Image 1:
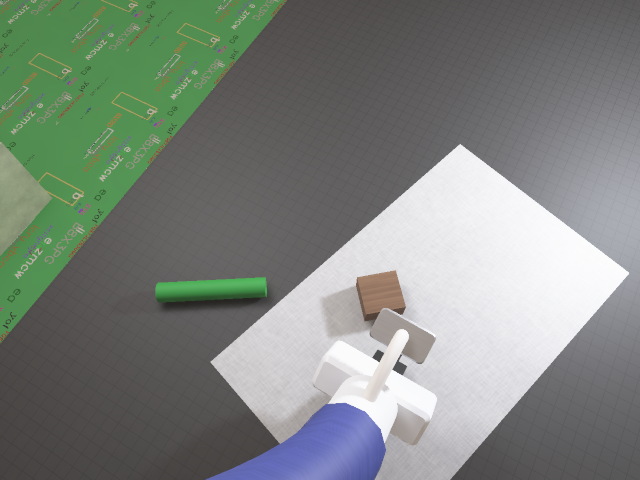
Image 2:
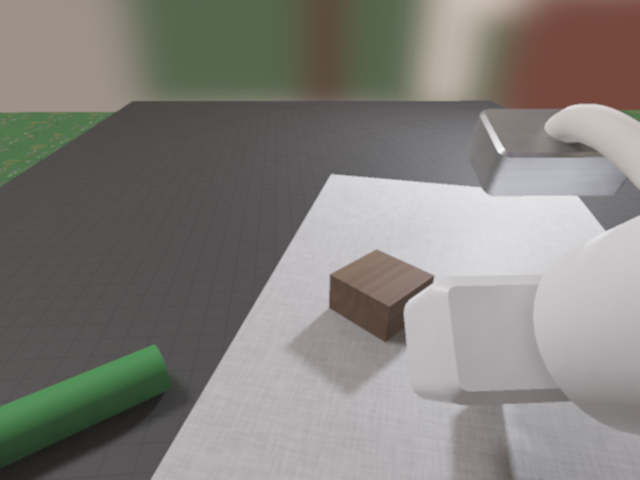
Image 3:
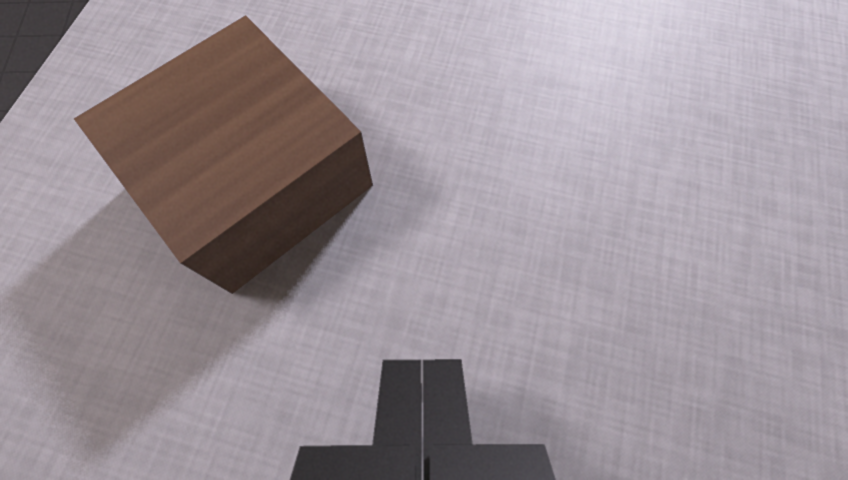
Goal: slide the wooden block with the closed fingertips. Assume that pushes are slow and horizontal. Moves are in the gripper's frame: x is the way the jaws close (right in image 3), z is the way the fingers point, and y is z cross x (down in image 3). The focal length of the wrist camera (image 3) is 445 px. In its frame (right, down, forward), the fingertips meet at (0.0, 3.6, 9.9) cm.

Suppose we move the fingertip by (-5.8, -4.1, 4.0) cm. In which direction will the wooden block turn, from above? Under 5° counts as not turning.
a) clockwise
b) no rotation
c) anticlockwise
a

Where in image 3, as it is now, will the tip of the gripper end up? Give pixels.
(205, 174)

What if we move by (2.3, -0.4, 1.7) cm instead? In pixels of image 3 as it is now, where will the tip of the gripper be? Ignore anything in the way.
(512, 336)

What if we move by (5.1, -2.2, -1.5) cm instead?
(720, 360)
